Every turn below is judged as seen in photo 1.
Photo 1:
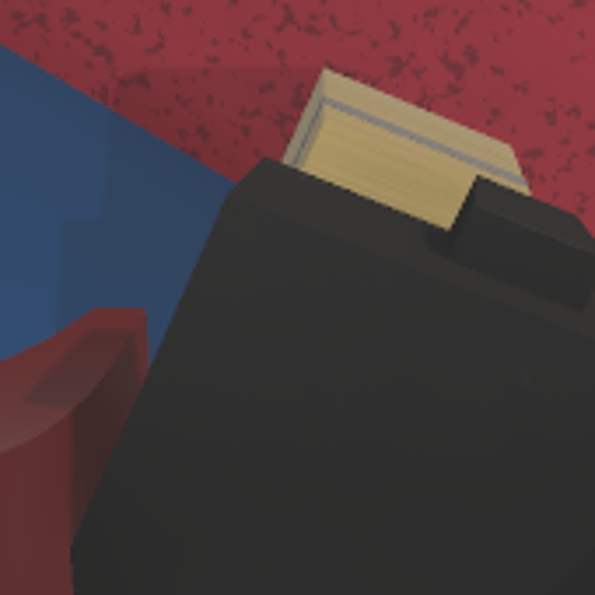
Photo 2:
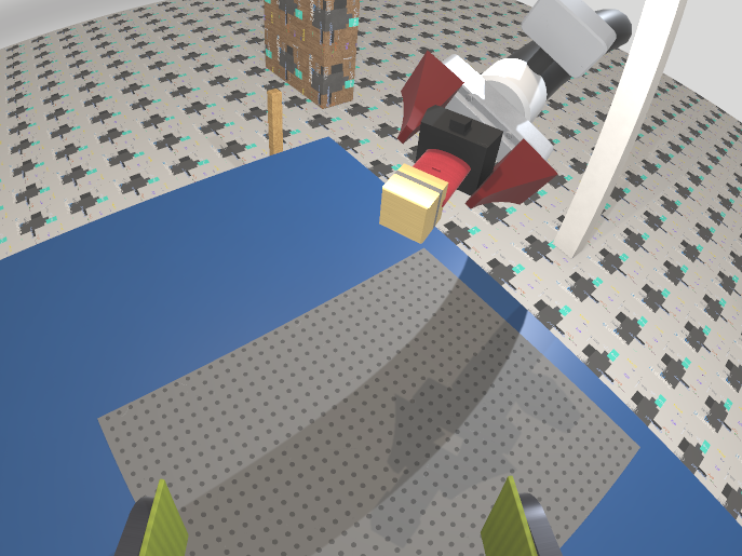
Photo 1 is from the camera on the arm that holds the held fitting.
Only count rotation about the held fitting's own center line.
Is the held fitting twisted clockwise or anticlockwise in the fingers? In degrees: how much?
24.3 degrees clockwise
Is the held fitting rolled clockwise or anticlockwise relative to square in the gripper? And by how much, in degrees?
24.3 degrees clockwise
